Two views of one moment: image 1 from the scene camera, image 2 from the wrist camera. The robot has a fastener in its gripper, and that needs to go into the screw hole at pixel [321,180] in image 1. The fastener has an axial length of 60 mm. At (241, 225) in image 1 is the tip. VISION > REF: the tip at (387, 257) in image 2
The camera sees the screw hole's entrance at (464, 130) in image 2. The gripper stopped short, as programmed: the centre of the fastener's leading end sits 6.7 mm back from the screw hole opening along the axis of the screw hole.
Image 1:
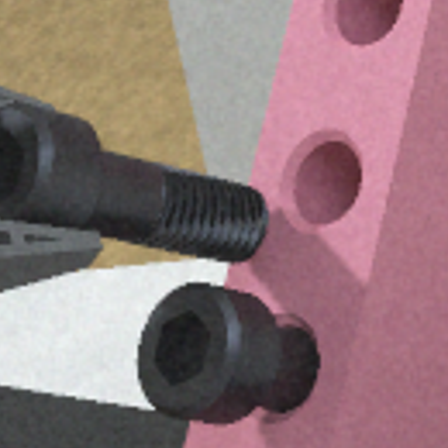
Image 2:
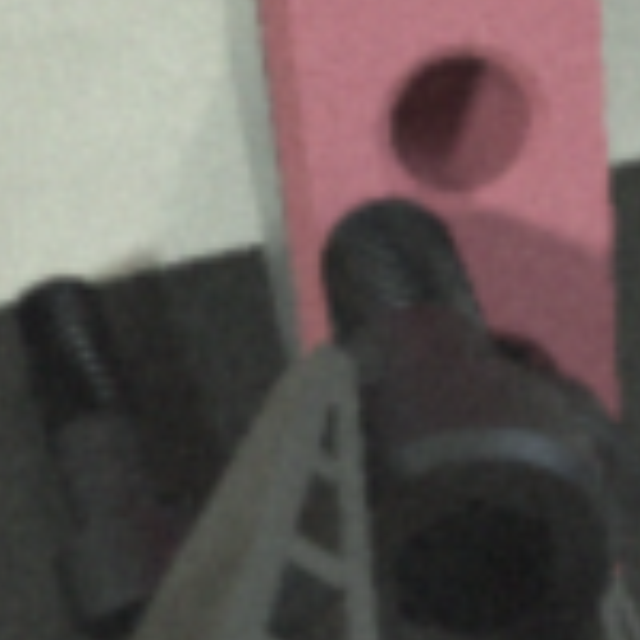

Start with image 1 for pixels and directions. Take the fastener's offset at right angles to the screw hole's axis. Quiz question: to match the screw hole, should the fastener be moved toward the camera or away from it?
Toward it
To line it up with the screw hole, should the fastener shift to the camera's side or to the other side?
the camera's side
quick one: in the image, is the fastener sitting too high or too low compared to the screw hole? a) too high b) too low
b
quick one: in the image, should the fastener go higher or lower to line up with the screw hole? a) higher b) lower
a
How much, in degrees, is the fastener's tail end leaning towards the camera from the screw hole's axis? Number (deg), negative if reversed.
-4
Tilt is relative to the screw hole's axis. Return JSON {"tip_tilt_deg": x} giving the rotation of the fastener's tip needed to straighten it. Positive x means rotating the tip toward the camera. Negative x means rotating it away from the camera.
{"tip_tilt_deg": -4}
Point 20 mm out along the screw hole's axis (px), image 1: (255, 159)
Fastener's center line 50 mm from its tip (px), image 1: (43, 179)
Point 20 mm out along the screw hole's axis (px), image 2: (508, 187)
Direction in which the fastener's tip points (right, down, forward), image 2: [-0.15, -0.45, 0.88]
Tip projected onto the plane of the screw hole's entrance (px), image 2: (376, 236)
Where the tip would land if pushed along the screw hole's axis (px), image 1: (263, 231)
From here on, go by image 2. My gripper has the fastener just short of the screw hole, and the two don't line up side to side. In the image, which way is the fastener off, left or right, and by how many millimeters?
Left, 11 mm
